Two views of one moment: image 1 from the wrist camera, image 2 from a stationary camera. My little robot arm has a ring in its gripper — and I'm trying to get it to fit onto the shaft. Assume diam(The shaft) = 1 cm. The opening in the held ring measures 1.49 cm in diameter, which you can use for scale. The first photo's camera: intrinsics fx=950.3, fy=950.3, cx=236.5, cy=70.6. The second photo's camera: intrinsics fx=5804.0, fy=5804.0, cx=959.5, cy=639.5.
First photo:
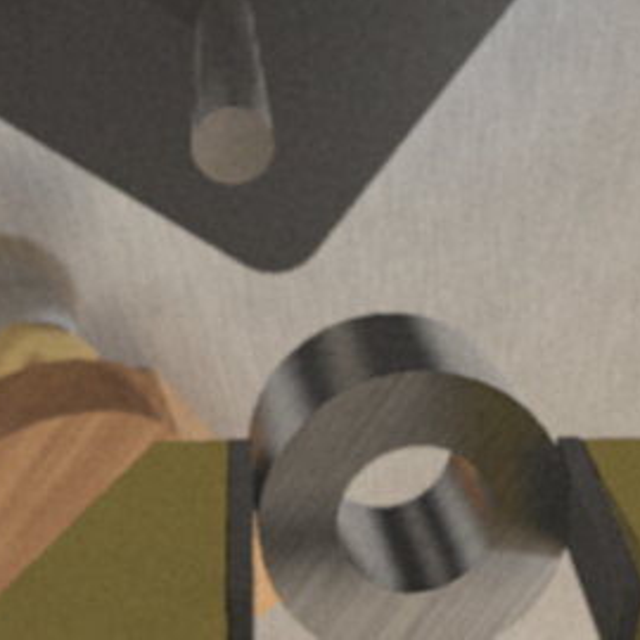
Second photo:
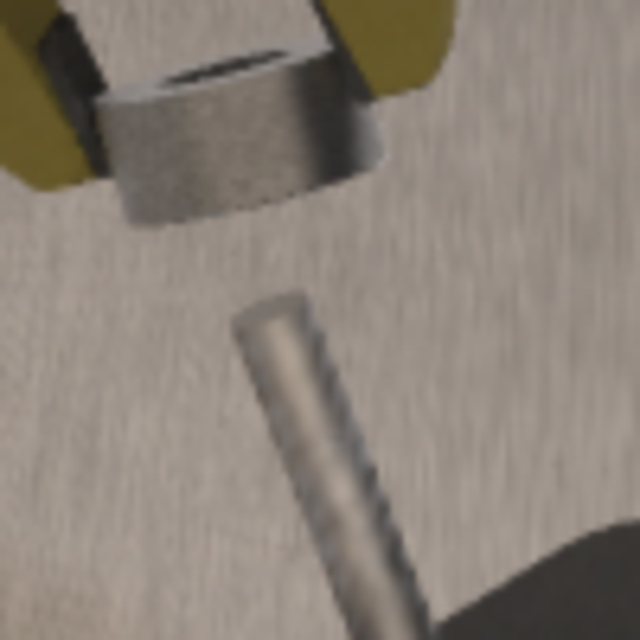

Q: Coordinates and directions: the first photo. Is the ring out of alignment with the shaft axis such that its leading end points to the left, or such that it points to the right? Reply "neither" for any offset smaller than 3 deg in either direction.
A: Left
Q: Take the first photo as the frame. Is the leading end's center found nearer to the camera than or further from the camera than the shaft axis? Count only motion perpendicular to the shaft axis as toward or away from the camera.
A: Further
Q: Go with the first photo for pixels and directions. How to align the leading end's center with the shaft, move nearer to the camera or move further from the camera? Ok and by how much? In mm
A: Nearer, 28.1 mm
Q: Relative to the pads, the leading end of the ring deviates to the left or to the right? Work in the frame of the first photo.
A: Left
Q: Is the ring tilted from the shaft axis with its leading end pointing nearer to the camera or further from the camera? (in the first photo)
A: Further
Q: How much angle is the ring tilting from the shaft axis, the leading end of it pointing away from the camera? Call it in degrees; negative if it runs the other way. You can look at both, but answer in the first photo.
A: +9
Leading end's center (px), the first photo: (383, 442)
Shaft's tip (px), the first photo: (233, 145)
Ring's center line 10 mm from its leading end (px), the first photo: (406, 496)
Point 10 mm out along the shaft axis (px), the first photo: (235, 180)
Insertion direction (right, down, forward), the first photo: [-0.03, -0.30, 0.95]
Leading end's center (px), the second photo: (256, 190)
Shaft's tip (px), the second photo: (269, 309)
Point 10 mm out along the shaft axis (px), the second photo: (239, 231)
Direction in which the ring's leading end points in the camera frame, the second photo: [0.23, 0.95, 0.22]
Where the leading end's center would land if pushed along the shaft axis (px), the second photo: (323, 366)
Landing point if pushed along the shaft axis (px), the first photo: (354, 329)
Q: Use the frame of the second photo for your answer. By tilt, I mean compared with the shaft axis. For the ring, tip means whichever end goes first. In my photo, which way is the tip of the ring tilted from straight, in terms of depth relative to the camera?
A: Toward the camera
